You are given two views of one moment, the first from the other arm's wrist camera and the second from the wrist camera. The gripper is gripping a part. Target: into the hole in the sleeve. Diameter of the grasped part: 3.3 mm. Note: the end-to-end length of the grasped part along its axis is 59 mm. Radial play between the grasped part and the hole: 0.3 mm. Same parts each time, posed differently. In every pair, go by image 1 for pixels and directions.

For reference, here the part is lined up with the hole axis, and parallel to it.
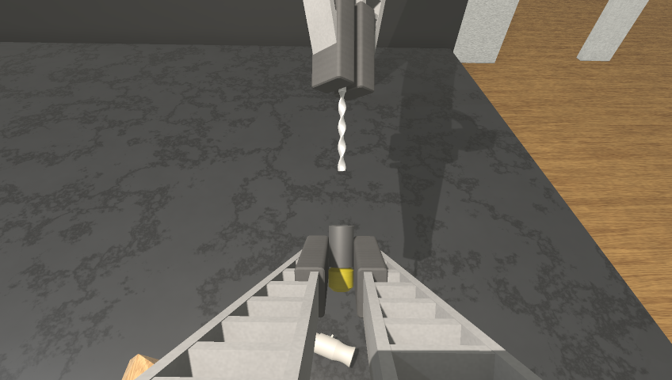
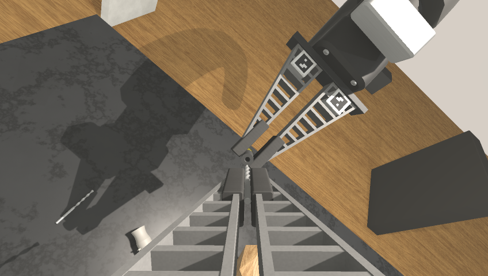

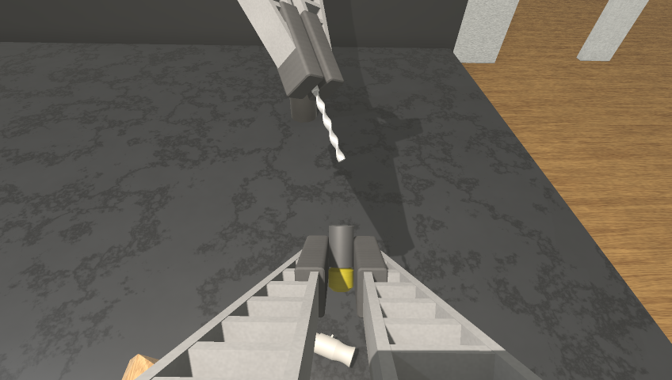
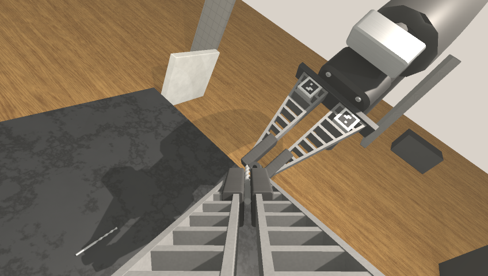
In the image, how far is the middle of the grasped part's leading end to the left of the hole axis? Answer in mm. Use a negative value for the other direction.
0.0
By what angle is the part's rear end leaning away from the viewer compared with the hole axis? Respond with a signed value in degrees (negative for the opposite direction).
7
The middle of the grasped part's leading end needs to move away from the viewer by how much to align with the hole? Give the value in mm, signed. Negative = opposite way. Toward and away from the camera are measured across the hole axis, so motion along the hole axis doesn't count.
-2.1
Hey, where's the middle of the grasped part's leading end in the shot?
[341, 160]
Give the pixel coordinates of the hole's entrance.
[341, 225]

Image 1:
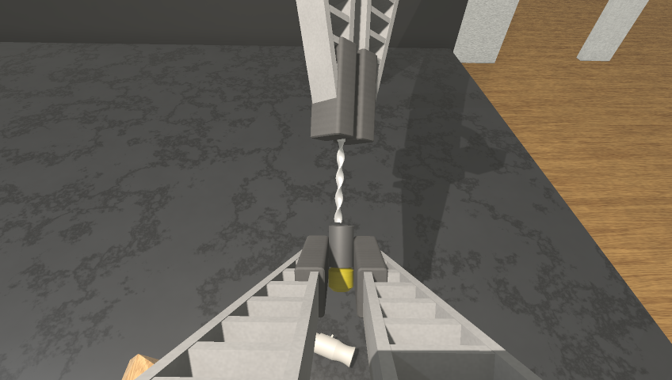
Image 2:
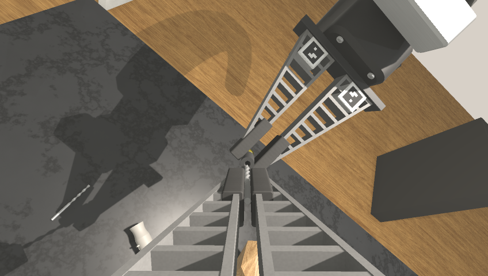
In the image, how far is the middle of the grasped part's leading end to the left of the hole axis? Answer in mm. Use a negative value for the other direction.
1.3
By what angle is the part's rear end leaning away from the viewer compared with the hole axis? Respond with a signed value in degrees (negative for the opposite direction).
-3
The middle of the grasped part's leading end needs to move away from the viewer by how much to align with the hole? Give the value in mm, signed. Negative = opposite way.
-1.3
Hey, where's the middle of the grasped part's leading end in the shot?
[338, 222]
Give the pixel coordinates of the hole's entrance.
[341, 225]
